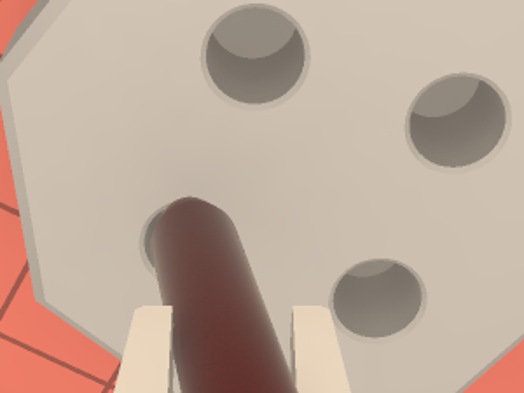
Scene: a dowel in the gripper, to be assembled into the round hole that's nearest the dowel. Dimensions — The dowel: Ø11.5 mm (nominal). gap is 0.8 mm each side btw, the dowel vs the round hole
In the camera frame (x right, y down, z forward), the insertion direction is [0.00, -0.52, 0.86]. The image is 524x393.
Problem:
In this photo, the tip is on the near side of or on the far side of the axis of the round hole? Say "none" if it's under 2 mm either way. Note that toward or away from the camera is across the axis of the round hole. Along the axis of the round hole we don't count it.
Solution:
Near side
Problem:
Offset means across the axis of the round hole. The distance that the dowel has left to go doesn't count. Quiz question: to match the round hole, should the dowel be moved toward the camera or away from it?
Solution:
Away from it
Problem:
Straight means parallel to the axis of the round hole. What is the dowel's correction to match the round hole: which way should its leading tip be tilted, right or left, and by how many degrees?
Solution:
Right, 7.8 degrees
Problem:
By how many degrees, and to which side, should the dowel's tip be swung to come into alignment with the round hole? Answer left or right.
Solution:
7.8 degrees, right
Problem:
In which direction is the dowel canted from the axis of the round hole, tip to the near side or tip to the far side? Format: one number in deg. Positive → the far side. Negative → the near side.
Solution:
4.0
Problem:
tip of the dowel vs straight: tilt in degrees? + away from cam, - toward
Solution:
+4.0°
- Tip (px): (188, 223)
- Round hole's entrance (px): (189, 246)
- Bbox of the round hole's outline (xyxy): [144, 204, 234, 286]
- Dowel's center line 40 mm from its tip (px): (229, 363)
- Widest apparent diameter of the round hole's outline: 91 px
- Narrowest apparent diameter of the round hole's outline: 81 px
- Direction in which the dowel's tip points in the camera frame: [-0.14, -0.46, 0.88]
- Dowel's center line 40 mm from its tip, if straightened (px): (177, 384)
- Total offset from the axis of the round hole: 7 mm
